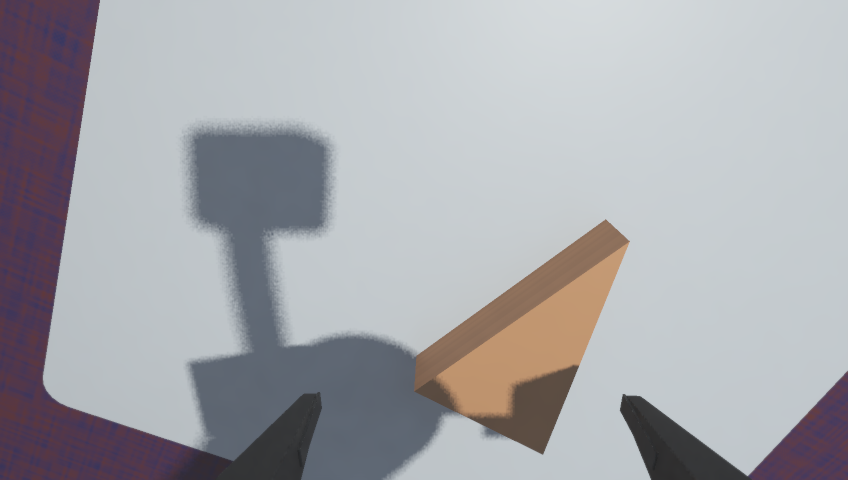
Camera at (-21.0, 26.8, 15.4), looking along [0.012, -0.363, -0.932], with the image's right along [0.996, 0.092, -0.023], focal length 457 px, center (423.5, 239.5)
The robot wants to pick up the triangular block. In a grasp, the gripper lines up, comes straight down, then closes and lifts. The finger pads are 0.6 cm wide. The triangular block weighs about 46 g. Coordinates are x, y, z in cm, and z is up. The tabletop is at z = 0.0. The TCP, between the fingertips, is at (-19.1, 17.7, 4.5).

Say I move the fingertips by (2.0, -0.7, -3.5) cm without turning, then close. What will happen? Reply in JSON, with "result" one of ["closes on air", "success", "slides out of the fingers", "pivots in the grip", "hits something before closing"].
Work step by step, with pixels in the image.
Open fingertips: (397, 353) and (635, 355)
Their height above the table: 1.0 cm
Way in: clear.
The fingers overlap it by 1.1 cm from their tips.
Width at the pads: 4.6 cm
Once gripped, the pads press on it about 20° from head-on.
Weight: about 46 g
Center of mass: (519, 351), 0.9 cm horizontally from the middle of where it's gripped
The pads can hold that.
Answer: {"result": "success"}

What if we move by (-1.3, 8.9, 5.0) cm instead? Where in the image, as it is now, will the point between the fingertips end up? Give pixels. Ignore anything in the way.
(487, 87)

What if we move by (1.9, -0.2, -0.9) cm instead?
(526, 392)
